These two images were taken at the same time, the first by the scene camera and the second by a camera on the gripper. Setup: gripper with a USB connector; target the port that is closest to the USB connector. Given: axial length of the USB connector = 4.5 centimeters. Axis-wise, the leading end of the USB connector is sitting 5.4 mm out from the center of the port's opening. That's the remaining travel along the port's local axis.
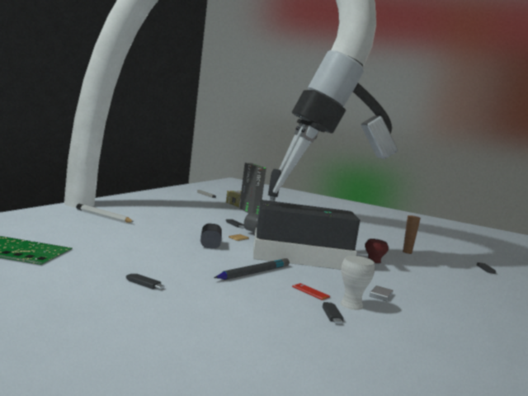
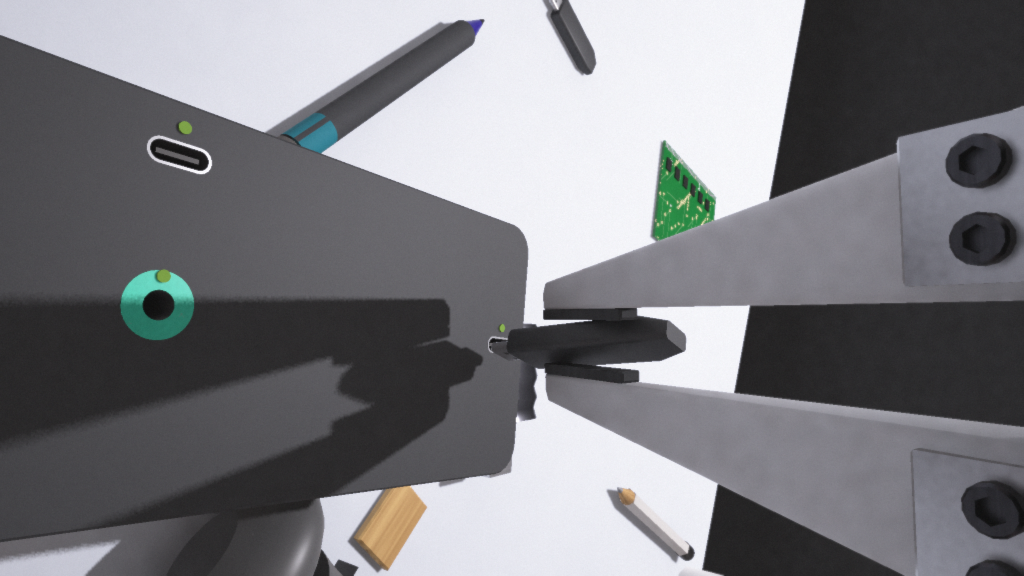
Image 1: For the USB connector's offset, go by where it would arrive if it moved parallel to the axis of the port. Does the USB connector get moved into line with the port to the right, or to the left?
left
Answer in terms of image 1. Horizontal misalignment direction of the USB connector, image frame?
right
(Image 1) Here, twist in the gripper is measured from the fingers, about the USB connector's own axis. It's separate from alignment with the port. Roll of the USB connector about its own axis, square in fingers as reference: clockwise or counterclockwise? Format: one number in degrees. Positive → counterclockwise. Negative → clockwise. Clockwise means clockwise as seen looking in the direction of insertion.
-23.1
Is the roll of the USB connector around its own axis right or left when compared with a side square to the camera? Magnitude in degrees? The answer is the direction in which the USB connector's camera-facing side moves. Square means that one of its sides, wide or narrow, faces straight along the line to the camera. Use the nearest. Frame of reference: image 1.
Can't tell exactly from this view: probably between 70.0° left and 7.0° right. A closer look or another angle would help.
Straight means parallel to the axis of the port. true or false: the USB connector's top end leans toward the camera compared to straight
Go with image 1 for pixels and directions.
true
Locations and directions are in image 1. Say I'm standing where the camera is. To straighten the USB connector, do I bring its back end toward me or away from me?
Away
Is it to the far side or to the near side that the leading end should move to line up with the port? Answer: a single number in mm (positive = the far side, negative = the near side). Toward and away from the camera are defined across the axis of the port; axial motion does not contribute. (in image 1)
-2.1
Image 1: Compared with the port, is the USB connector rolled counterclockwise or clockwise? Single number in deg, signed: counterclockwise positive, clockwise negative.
-15.4
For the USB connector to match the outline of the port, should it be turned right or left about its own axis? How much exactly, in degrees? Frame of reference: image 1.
15.4° right
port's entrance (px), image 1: (267, 204)
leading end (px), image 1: (272, 200)
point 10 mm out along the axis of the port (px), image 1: (268, 197)
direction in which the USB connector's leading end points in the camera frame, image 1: [-0.14, 0.95, 0.28]
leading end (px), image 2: (501, 351)
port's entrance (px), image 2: (499, 345)
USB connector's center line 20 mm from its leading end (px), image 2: (570, 345)
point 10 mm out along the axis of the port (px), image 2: (531, 347)
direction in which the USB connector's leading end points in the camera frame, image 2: [-0.79, 0.13, 0.60]
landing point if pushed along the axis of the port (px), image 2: (483, 350)
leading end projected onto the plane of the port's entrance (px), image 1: (271, 204)
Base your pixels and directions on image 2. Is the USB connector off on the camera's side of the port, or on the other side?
the camera's side
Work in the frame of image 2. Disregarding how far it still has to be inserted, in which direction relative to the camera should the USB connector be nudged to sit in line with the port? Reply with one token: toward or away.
away
